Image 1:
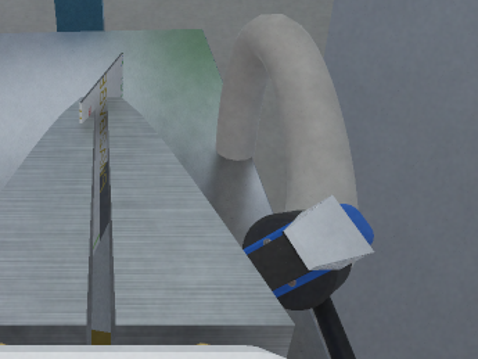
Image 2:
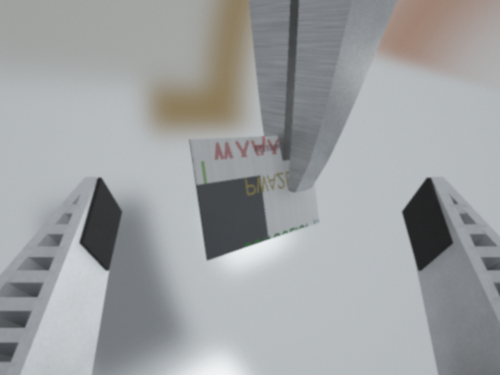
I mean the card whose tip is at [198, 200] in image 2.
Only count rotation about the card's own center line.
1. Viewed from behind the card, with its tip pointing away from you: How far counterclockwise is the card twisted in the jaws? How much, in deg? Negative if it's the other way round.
-19
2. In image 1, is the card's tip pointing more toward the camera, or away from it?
away
